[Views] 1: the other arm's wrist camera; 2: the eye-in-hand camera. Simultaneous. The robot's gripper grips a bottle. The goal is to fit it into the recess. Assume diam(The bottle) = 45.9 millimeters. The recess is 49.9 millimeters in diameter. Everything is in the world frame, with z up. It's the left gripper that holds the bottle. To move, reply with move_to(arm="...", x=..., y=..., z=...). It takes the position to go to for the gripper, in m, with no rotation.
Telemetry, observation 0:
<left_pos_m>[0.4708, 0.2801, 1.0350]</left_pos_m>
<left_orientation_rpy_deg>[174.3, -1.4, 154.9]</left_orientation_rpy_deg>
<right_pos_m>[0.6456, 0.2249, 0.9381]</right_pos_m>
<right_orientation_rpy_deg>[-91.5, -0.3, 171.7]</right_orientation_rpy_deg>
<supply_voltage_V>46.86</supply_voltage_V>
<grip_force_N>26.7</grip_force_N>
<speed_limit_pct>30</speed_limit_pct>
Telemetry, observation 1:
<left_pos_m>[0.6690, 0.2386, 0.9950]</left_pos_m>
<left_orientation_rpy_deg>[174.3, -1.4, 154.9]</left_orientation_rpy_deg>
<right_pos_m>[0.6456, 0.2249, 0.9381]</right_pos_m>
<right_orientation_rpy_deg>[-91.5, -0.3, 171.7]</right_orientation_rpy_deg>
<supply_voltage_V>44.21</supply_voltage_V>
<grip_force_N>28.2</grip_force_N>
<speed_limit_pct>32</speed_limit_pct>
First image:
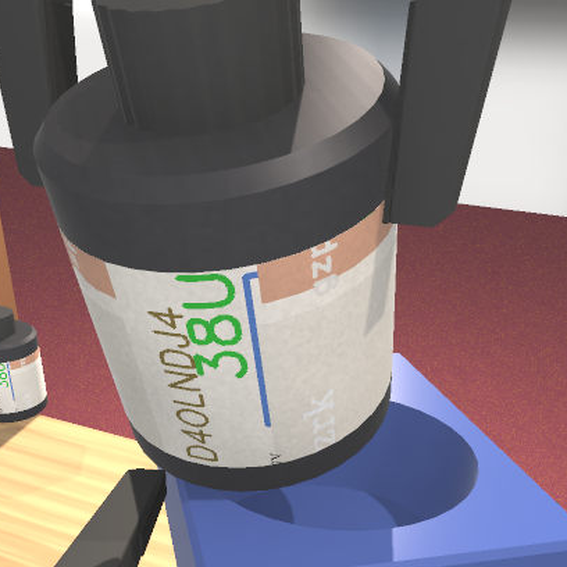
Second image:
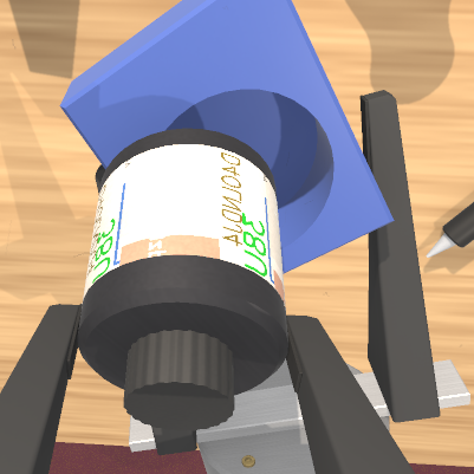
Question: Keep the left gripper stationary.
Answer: move_to(arm="left", x=0.6690, y=0.2386, z=0.9950)
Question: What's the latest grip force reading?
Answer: 28.2 N
